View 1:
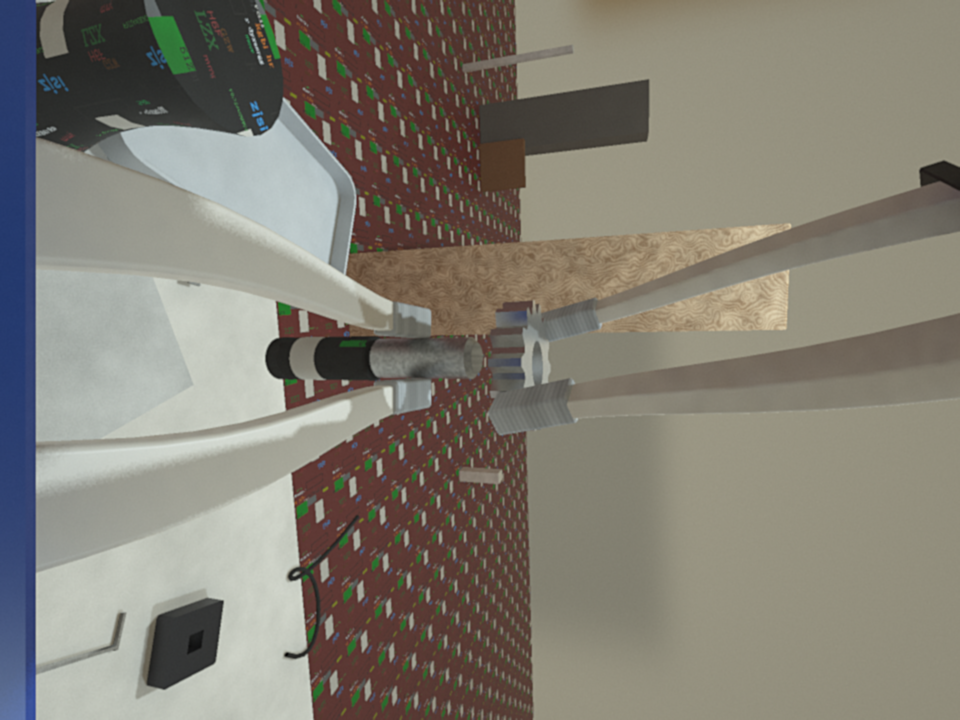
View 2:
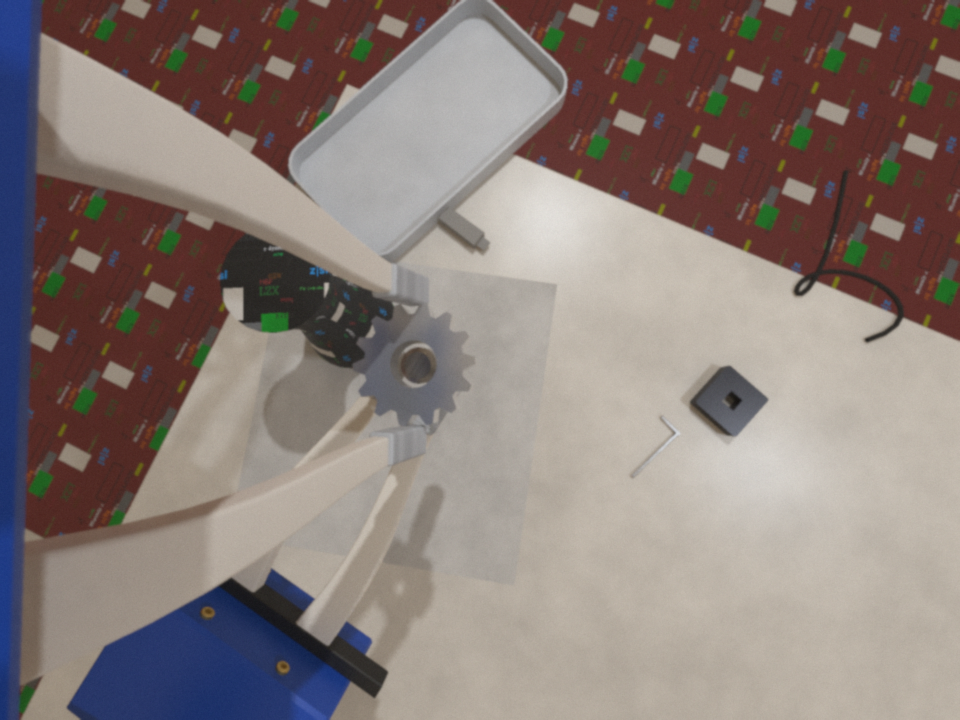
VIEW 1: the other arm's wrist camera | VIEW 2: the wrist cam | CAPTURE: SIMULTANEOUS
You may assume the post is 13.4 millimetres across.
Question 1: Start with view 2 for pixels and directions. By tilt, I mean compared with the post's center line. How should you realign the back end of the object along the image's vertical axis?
Tilt it down
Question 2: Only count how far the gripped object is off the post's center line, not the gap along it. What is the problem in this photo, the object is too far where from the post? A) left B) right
B
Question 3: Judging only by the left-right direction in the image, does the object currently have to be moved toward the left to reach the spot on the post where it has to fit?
Yes
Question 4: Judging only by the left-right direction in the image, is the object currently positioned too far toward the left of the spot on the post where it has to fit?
No
